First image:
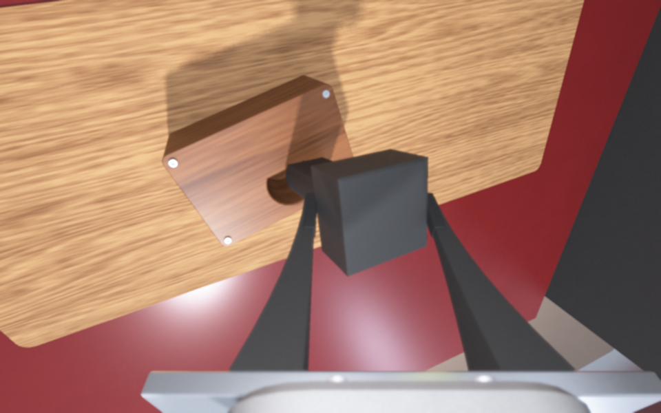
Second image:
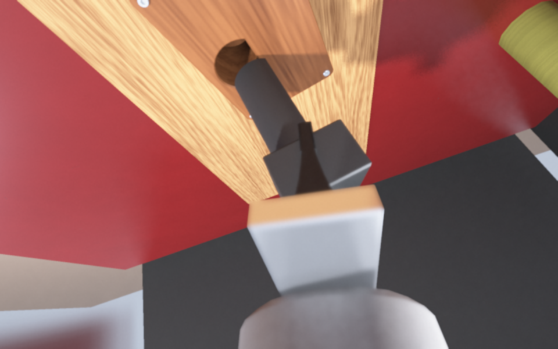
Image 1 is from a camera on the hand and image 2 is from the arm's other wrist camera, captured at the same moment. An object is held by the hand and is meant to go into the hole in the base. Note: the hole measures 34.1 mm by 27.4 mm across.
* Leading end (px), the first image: (307, 173)
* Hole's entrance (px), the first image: (291, 182)
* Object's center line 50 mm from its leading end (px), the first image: (341, 191)
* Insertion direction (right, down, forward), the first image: [-0.36, -0.46, 0.81]
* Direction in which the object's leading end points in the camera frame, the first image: [-0.43, -0.29, 0.85]
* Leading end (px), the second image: (256, 78)
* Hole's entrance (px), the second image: (242, 65)
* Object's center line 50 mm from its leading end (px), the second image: (291, 136)
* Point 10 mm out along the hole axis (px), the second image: (246, 76)
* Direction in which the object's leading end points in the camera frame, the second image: [-0.44, -0.82, 0.38]
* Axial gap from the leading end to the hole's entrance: 2.8 mm
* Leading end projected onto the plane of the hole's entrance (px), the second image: (255, 75)
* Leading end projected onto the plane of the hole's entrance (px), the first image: (306, 171)
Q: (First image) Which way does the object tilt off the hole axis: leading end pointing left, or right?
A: Left
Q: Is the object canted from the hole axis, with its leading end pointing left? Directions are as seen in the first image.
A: Yes
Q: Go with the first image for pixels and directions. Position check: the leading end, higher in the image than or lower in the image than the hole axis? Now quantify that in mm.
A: Higher, 6.4 mm
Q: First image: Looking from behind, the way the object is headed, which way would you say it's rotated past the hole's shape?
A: Clockwise.
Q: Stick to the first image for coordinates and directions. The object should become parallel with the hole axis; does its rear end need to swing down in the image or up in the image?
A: Down
